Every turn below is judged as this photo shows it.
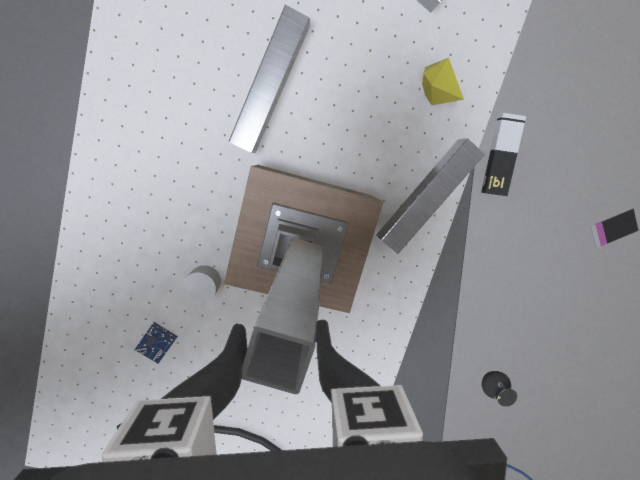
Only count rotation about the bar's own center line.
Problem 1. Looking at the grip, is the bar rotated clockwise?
yes
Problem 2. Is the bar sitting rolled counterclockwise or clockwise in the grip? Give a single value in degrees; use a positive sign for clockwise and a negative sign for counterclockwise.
19
